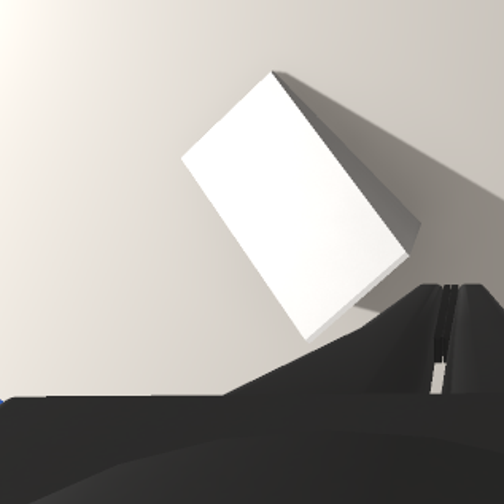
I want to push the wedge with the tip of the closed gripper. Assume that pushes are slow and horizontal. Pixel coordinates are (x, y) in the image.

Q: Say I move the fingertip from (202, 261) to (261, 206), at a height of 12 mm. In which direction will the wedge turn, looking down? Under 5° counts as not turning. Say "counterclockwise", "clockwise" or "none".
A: clockwise
